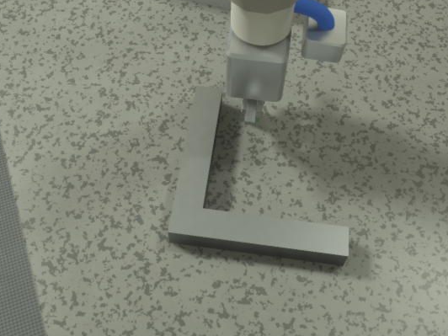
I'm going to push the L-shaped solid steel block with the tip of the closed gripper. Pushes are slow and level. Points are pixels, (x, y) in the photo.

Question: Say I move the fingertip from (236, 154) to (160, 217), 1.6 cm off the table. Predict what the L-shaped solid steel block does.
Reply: It slides, and turns counterclockwise by about 25° (seen from above).
